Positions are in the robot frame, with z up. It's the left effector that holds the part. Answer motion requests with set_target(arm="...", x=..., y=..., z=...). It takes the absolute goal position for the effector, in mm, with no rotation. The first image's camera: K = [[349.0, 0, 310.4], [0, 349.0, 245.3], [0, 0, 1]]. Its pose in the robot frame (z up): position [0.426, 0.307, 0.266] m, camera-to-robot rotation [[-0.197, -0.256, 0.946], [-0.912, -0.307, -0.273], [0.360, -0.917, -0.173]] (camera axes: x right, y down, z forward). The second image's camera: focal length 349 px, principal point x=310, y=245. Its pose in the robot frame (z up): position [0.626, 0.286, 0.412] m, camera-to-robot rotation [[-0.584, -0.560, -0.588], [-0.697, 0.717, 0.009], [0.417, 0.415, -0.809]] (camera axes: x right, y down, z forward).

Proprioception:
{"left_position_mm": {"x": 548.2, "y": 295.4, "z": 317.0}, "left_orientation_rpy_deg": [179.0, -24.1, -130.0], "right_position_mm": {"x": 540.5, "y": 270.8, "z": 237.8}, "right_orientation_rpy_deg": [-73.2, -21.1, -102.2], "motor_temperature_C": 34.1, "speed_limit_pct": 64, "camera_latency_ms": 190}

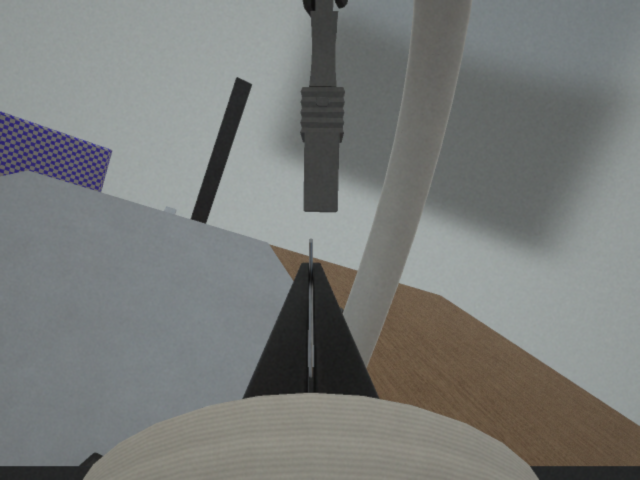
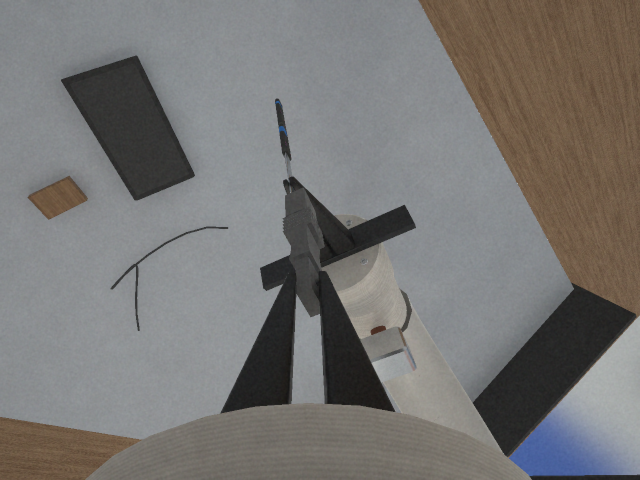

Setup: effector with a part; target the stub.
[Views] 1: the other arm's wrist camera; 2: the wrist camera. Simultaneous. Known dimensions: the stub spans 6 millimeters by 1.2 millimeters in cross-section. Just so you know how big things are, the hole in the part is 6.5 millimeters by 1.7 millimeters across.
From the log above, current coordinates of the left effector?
{"x": 548.2, "y": 295.4, "z": 317.0}
